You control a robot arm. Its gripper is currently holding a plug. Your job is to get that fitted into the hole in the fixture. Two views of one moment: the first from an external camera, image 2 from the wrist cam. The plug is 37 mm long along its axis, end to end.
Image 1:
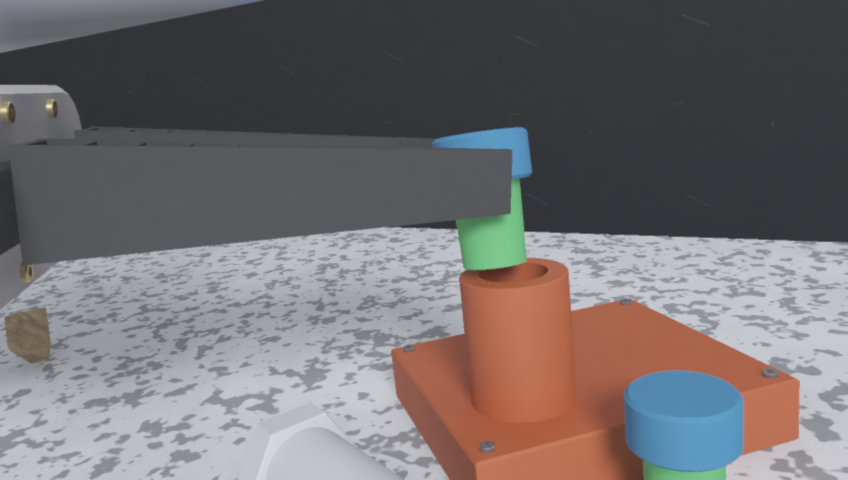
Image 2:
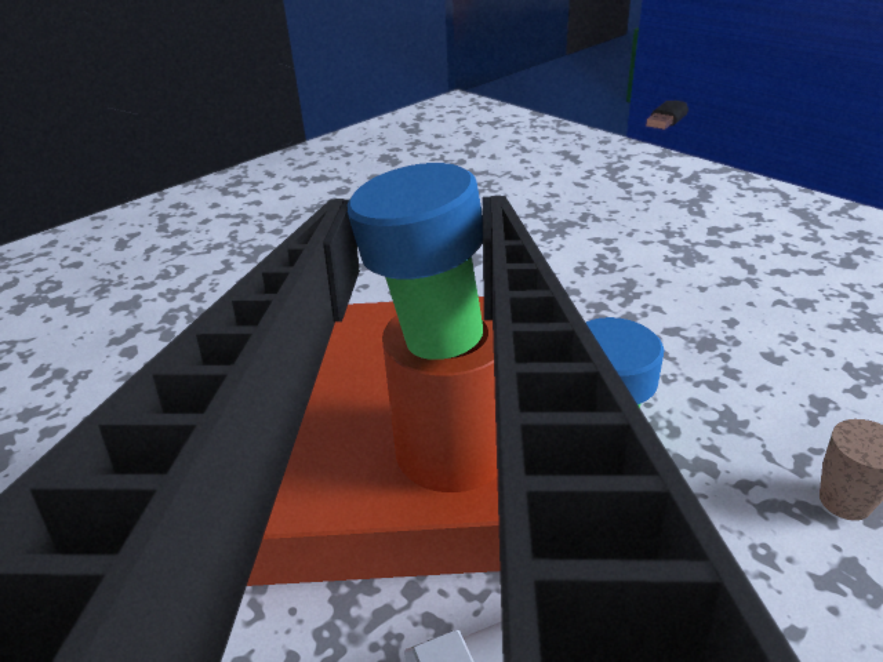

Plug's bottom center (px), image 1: (494, 263)
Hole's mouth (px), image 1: (513, 272)
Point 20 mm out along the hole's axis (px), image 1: (507, 204)
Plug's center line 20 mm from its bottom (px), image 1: (486, 194)
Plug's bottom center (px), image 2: (444, 334)
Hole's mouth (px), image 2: (447, 332)
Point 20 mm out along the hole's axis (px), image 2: (443, 260)
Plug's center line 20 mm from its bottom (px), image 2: (427, 261)
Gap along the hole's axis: 3.2 mm
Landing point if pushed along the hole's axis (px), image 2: (445, 345)
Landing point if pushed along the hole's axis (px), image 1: (495, 274)

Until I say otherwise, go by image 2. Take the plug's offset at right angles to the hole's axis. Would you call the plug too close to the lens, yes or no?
Yes

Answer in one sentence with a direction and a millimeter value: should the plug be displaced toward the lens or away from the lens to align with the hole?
It should be displaced 5.1 mm away from the lens.

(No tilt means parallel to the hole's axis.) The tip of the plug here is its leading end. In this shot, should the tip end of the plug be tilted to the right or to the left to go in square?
It should be tilted to the left.

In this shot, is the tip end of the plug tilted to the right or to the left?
It's tilted to the right.
